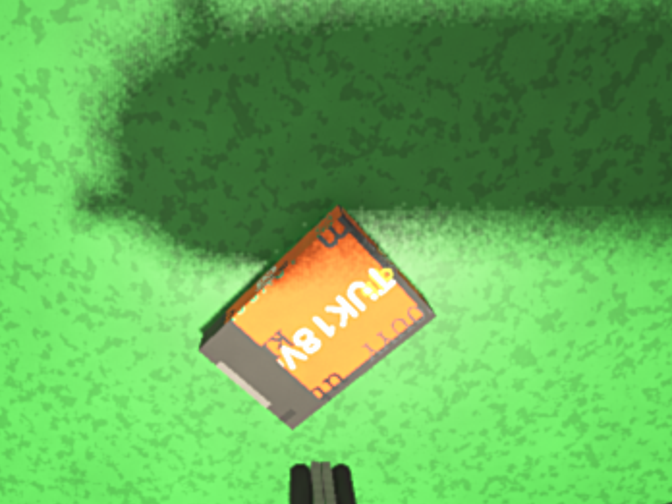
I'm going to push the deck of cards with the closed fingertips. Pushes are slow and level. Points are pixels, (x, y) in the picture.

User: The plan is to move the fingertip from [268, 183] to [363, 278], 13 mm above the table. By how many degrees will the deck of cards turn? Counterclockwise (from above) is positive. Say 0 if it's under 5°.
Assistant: -33
